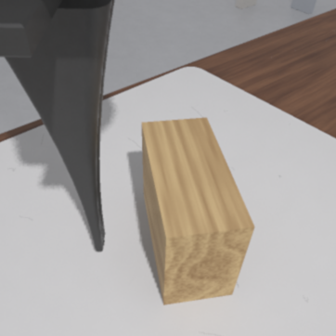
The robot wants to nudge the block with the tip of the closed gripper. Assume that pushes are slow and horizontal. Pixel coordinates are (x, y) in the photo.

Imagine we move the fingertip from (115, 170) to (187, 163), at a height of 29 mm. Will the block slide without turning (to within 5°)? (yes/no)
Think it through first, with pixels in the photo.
In the photo, it goes mostly right.
The center of mass is at (186, 207).
The push's line passes above the center of mass.
Pushing right, above the center of mass, turns it clockwise.
Answer: no
